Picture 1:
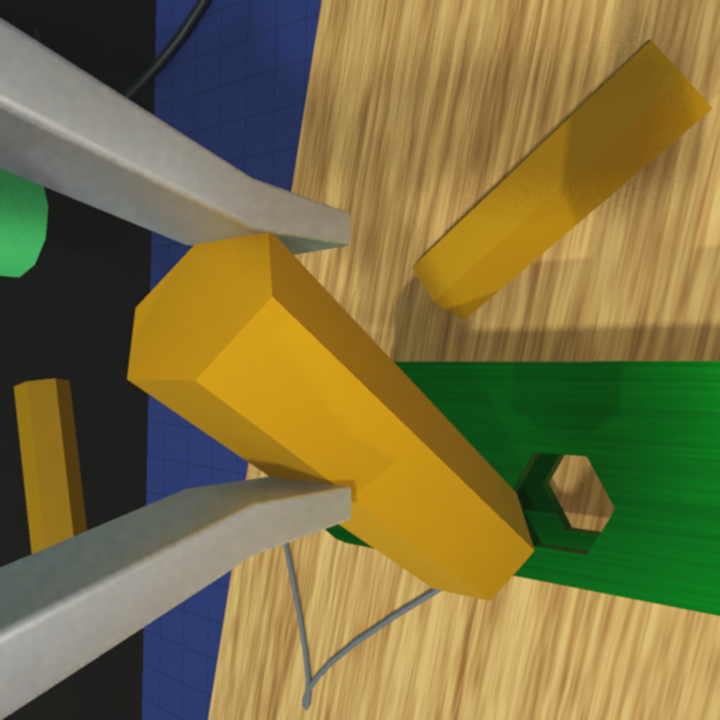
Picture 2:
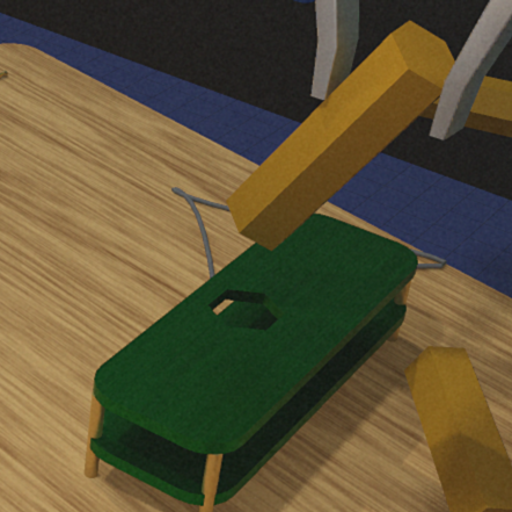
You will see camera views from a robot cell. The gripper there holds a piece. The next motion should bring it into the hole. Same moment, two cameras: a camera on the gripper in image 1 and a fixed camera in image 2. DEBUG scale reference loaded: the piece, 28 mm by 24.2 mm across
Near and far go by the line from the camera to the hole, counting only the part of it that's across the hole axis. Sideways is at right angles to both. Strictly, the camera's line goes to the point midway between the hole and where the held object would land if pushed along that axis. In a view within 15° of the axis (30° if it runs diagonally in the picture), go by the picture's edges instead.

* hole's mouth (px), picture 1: [559, 502]
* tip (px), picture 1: [475, 540]
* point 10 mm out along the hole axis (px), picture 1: [543, 508]
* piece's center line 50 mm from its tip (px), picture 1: [356, 439]
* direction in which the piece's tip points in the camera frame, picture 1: [0.52, 0.52, 0.67]
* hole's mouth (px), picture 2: [246, 309]
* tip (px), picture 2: [258, 218]
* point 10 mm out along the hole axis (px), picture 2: [250, 286]
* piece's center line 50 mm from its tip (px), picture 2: [344, 134]
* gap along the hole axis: 35.4 mm
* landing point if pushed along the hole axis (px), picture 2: [244, 300]
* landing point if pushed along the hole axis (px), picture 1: [540, 514]
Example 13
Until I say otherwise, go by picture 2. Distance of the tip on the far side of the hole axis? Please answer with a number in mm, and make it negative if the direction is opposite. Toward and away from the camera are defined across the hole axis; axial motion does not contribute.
6.1
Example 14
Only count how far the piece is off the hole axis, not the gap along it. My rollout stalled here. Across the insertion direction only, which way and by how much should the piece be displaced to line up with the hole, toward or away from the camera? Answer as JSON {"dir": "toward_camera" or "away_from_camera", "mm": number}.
{"dir": "toward_camera", "mm": 6.1}
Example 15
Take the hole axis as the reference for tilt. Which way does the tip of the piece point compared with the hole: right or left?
Left
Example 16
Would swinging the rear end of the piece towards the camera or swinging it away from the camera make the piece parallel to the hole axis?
away
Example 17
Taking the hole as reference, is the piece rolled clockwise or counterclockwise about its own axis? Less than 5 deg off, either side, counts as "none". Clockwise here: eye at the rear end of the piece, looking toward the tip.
none
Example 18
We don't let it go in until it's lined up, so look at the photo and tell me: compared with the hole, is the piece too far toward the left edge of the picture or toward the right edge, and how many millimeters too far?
Toward the left edge, 1.2 mm
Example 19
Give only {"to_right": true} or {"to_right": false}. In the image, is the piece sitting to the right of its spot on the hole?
{"to_right": false}
